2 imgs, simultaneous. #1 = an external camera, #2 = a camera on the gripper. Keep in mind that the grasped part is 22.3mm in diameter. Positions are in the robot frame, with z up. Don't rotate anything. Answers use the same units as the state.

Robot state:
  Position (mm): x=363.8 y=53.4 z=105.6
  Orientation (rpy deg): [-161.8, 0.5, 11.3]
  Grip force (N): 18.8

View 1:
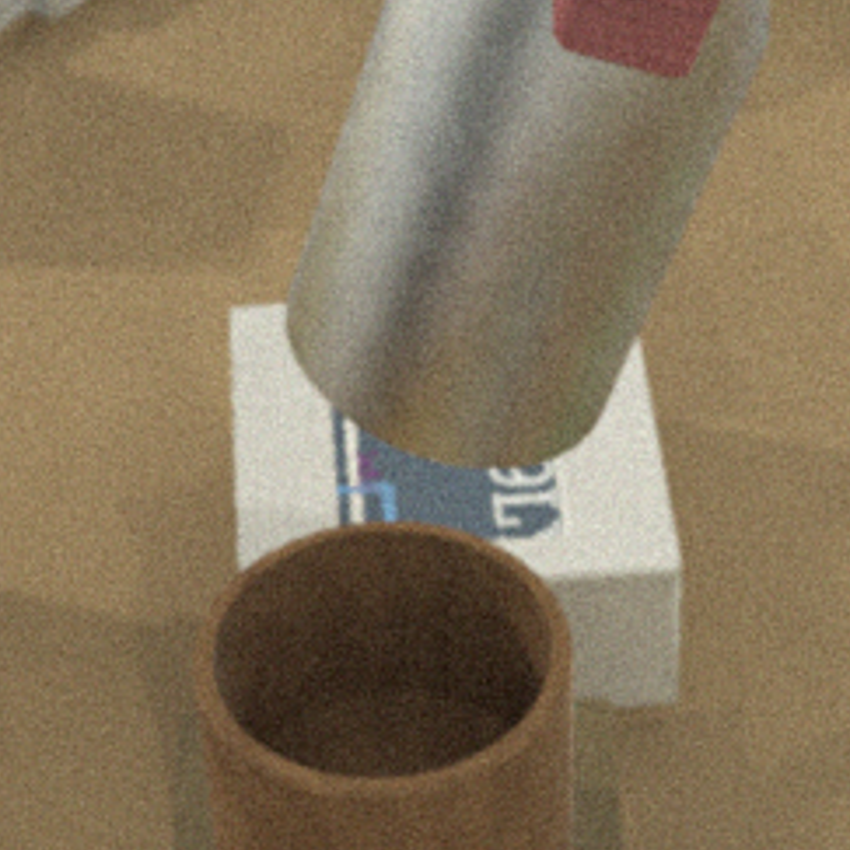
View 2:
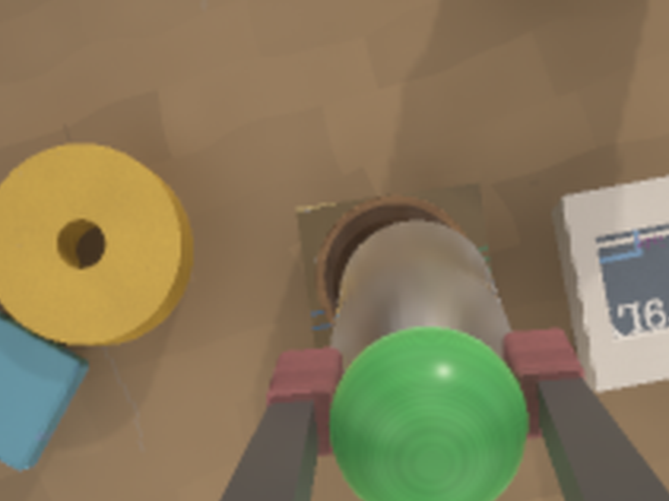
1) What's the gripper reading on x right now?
363.8 mm
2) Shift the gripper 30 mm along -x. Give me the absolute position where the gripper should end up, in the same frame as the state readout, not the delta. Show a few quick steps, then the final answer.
Now at x=363.8 y=53.4 z=105.6
Move by x=-30.0 y=0.0 z=0.0
x: 363.8 - 30.0 = 333.8
y: 53.4 + 0.0 = 53.4
z: 105.6 + 0.0 = 105.6
Answer: x=333.8 y=53.4 z=105.6
